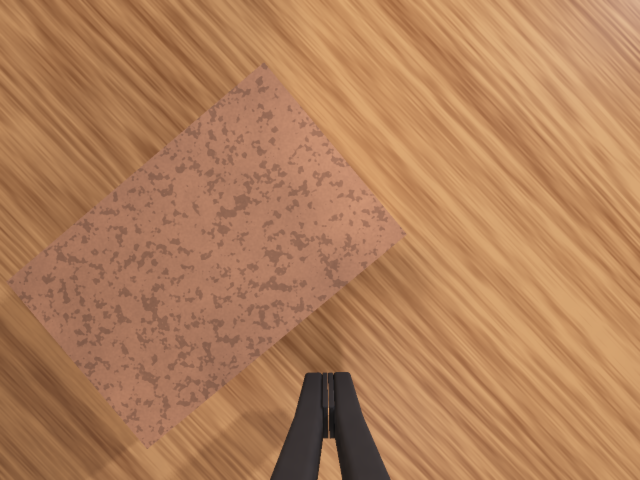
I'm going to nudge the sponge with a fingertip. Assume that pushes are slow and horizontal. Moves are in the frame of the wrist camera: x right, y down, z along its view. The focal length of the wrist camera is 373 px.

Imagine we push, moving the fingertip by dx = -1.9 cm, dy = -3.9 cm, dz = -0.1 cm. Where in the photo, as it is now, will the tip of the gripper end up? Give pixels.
(269, 266)

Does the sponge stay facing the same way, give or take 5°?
No.
